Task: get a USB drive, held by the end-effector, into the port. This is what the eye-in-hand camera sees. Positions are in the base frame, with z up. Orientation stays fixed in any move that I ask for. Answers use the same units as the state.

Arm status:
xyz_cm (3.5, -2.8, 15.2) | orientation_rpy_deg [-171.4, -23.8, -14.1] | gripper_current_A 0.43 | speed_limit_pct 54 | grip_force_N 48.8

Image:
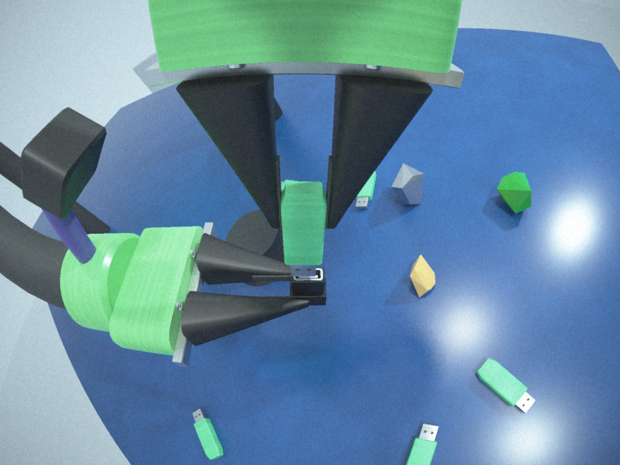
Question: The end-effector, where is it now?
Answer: (3.5, -2.8, 15.2)
